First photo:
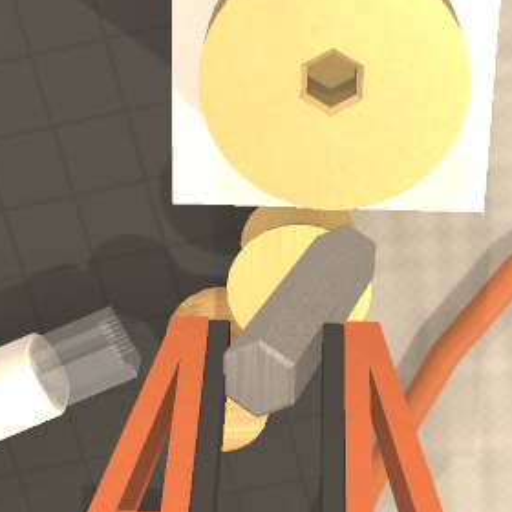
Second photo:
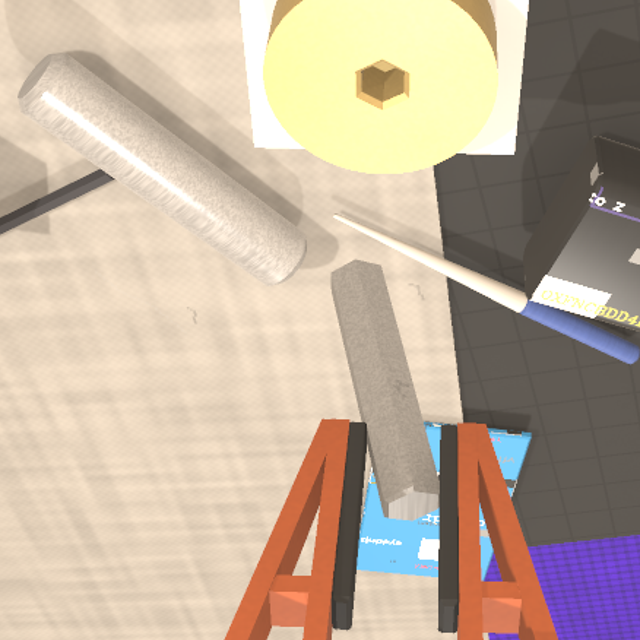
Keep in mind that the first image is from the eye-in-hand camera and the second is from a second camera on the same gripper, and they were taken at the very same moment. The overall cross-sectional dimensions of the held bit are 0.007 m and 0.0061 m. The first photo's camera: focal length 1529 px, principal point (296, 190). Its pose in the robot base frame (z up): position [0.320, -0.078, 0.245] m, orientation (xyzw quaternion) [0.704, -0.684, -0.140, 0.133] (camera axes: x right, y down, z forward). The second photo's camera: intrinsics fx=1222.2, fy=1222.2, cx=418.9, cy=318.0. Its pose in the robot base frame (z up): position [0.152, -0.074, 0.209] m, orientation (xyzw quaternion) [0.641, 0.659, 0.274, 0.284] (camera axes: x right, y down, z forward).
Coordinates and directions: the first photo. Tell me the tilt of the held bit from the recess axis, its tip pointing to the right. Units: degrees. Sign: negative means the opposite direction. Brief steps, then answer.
Tip at (346, 254)
30 mm back along its center line: (264, 370)
If it were straight, that would be at (352, 406)
The difference has a component of 86.1 px to the left
At about 12.07 px/mm, that's 86.1 / 12.07 = 7.1 mm
Its rear end leans asin(7.1 / 30) = 14° that way, so its tip points to the right
Final answer: 14

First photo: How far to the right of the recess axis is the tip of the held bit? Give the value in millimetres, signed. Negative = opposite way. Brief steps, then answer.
Tip at (346, 254), recess at (331, 82)
Gap along the axis ≈ 44.0 mm
Pushed straight in, it lands at (340, 110)
Its miss has a component of 8.2 px to the right
Scale that way ≈ 7.87 px/mm
Offset = 8.2 / 7.87 = 1.0 mm
Final answer: 1.0

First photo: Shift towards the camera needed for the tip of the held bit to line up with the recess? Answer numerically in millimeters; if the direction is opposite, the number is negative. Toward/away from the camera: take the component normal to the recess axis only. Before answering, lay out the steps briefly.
The first photo: tip at (346, 254), recess at (331, 82)
The second photo: tip at (355, 276), recess at (382, 85)
Let g be the gap along the axis, d the offset away from the first photo's camera, and s the offset to the right in the first photo
s ≈ 1.0 mm
In the first photo it looks 17.4 mm out along the axis: 0.31 g + 0.95 d - 0.01 s = 17.4
In the second photo it looks 22.7 mm out along the axis: 0.58 g - 0.8 d + 0.11 s = 22.7
Solving: g = 44.3 mm, d = 3.9 mm
Final answer: 3.9

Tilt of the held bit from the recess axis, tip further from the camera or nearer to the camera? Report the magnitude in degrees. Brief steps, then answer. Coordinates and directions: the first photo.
Tip at (346, 254)
30 mm back along its center line: (264, 370)
If it were straight, that would be at (352, 406)
The difference has a component of 31.8 px nearer to the camera
At about 10.59 px/mm, that's 31.8 / 10.59 = 3.0 mm
Its rear end leans asin(3.0 / 30) = 6° that way, so its tip points further from the camera
Final answer: 6° further
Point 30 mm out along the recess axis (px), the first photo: (333, 169)
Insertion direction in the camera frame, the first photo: [0.01, -0.38, 0.93]
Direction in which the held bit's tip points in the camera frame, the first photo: [0.26, -0.28, 0.93]
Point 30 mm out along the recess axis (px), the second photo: (372, 221)
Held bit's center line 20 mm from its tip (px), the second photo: (389, 411)
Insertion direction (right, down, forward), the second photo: [0.02, -0.72, 0.69]
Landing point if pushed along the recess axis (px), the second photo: (373, 63)
